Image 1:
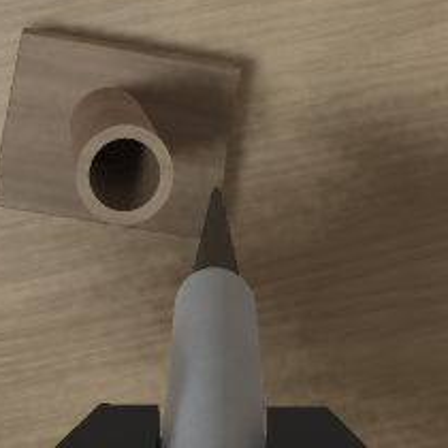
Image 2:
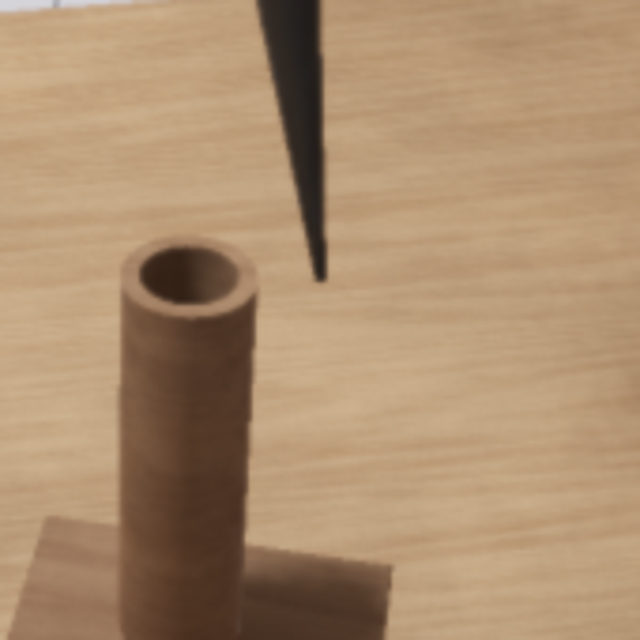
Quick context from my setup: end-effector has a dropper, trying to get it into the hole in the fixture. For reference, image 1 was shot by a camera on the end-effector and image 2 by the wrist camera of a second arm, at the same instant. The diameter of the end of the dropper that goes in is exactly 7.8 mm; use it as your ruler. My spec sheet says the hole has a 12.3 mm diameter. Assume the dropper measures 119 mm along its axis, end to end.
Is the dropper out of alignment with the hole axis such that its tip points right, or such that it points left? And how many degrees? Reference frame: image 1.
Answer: Right, 9 degrees
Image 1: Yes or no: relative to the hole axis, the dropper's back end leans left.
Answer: Yes
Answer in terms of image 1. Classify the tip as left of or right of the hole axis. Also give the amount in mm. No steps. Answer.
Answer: Right, 15.6 mm
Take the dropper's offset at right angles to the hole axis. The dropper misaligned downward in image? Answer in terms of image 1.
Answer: Yes
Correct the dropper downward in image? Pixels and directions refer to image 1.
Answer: No
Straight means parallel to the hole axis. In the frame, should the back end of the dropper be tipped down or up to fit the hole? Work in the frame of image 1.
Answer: up
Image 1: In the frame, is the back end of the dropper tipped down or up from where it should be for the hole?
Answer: down
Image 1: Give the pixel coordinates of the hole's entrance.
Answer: (124, 174)
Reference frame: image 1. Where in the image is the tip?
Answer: (216, 191)
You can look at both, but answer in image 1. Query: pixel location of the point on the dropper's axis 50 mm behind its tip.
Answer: (215, 316)
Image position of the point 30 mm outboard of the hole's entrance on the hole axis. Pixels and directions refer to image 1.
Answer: (138, 213)
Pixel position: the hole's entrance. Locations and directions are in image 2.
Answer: (189, 275)
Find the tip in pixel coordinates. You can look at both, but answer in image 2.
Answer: (320, 278)
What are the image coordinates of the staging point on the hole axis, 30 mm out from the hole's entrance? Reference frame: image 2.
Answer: (194, 60)
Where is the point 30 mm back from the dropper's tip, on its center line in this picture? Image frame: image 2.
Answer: (297, 78)
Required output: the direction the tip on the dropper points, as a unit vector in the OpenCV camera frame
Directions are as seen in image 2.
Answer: [0.18, 0.77, 0.61]
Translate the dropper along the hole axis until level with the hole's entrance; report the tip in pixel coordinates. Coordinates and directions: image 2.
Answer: (319, 290)
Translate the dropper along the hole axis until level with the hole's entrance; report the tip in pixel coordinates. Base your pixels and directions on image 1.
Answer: (215, 189)
